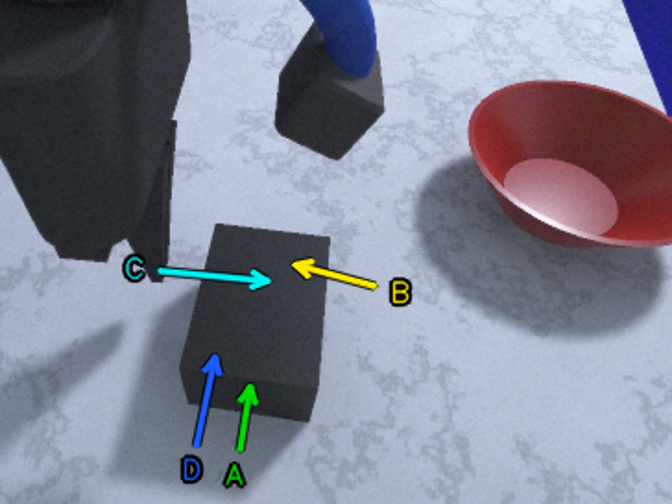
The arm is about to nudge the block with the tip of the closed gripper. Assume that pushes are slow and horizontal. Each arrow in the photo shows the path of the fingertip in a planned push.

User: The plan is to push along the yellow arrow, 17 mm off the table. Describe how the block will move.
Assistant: It slides, and turns counterclockwise by about 20° (seen from above).
